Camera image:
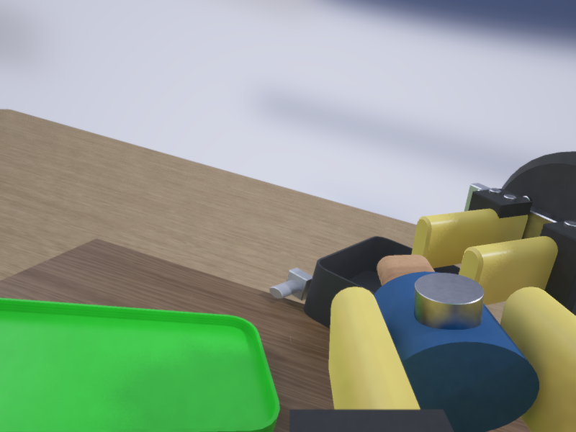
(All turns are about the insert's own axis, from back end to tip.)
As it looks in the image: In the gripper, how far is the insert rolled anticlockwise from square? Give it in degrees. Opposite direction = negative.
5
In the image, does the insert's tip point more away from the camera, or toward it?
away
